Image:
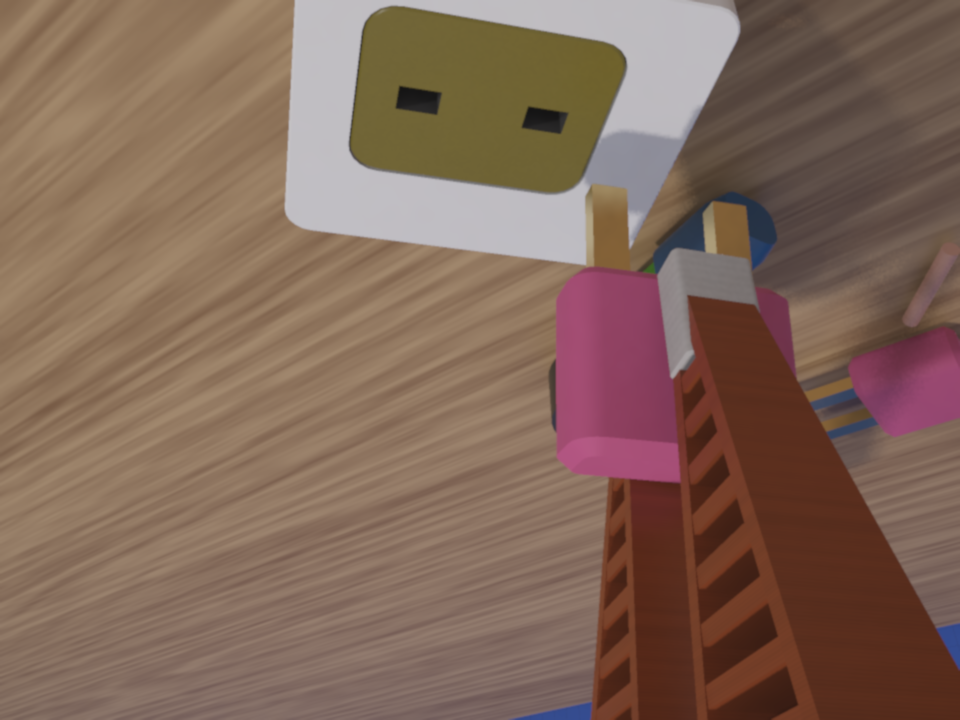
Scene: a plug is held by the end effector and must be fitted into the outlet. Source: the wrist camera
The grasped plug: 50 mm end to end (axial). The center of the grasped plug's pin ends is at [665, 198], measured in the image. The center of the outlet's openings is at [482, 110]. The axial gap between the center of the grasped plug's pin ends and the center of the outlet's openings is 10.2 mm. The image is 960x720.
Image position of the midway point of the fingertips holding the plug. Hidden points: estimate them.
[671, 316]
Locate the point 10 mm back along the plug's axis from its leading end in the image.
[668, 248]
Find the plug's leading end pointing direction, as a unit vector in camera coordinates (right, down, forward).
[0.02, -0.92, 0.38]
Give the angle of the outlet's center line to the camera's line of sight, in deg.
41
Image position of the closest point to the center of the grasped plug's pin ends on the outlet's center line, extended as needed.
[483, 152]
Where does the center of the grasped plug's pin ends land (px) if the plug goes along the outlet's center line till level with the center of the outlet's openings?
[658, 157]
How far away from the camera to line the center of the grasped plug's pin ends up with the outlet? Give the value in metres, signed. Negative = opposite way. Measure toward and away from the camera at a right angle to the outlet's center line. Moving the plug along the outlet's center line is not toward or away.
-0.016
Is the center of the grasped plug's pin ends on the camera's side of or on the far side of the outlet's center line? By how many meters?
0.016 m to the far side
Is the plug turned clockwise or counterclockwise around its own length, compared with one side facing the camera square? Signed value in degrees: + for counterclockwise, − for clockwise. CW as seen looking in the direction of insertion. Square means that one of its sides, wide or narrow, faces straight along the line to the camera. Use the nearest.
-24
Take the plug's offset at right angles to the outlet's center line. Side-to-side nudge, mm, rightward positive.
-30 mm
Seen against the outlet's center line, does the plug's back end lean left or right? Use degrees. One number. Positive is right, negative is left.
-4
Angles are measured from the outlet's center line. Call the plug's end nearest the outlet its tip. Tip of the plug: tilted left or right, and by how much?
Right by 4°
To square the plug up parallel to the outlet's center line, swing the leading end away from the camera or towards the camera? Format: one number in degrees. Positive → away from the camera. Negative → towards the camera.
11
